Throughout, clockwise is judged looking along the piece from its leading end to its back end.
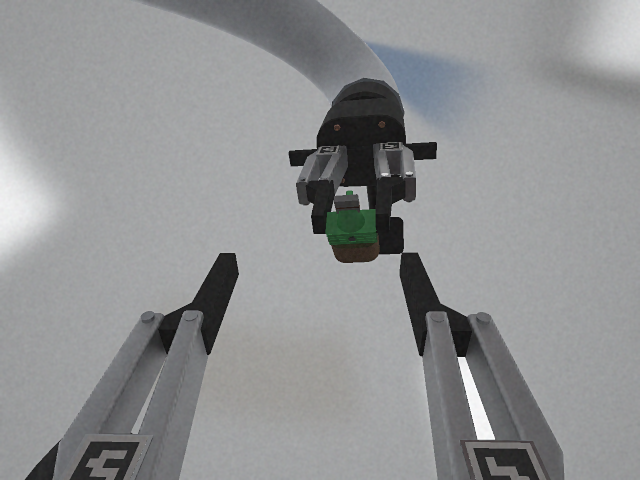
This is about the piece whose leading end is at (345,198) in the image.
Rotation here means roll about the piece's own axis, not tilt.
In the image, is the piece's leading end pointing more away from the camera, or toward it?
toward
